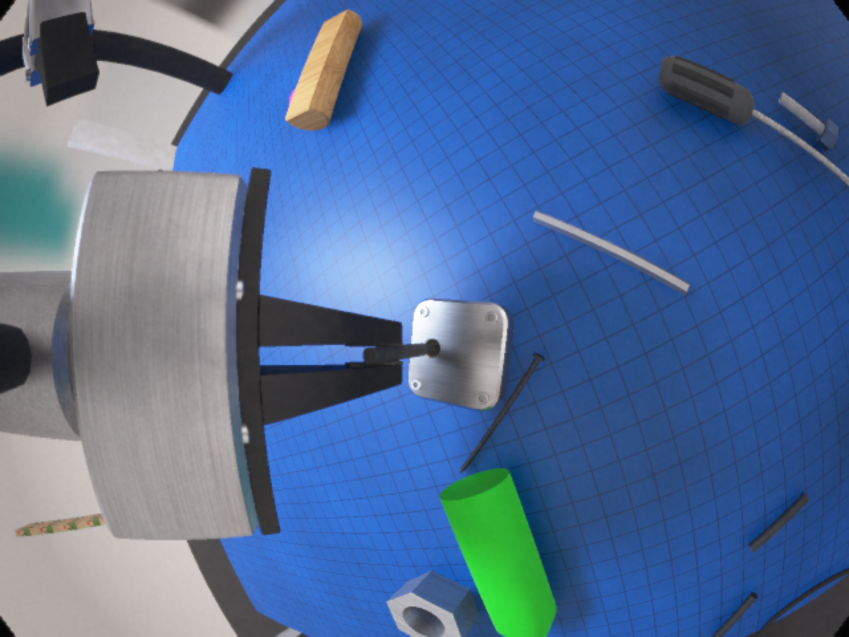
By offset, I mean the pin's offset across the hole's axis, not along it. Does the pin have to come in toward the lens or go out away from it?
in

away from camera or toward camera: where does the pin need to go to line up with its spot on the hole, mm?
toward camera, 2.8 mm
